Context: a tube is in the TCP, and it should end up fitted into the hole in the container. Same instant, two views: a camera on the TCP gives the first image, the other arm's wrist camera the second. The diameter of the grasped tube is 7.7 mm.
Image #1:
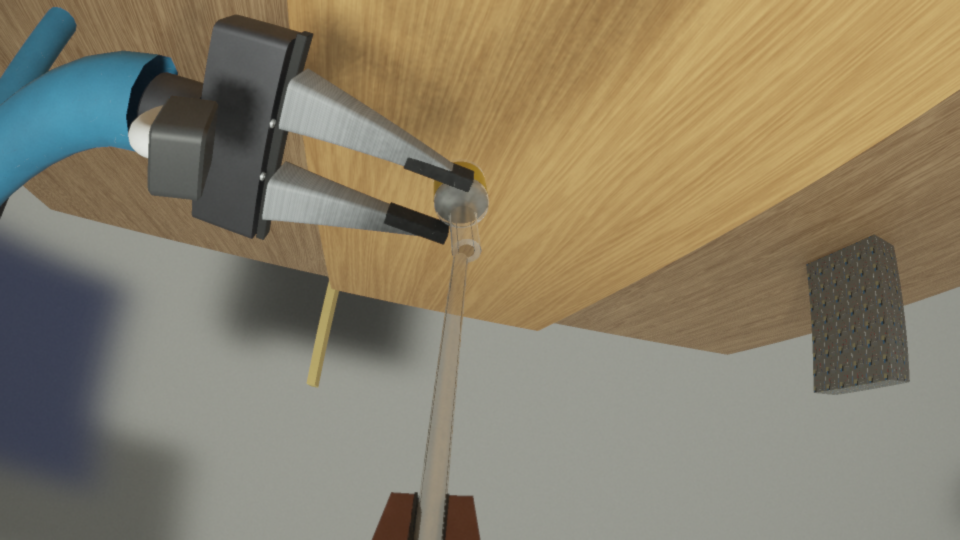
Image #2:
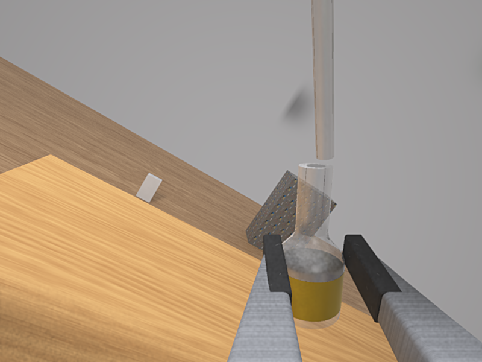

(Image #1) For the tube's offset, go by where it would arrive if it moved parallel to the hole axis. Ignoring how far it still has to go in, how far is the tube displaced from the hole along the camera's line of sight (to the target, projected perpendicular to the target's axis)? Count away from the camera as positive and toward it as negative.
+1.8 mm

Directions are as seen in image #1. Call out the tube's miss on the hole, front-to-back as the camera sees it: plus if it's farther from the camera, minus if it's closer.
+1.8 mm

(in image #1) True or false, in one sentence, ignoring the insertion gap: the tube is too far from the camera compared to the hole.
True, it is too far from the camera.

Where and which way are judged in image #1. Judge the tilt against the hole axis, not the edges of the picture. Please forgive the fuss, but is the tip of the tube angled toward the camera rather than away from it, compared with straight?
No

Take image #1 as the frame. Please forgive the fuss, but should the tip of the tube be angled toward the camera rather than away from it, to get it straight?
Yes

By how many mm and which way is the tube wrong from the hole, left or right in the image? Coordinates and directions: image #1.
3.4 mm left

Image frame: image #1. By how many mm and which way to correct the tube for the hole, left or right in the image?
3.4 mm right

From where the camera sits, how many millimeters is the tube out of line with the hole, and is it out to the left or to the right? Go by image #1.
3.4 mm, to the left

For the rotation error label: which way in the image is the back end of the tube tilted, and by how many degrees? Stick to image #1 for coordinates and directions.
Left, 6°

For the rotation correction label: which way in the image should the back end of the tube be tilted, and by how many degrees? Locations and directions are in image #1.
Right, 6°

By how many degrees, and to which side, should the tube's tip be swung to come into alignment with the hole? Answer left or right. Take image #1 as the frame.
6 degrees, left
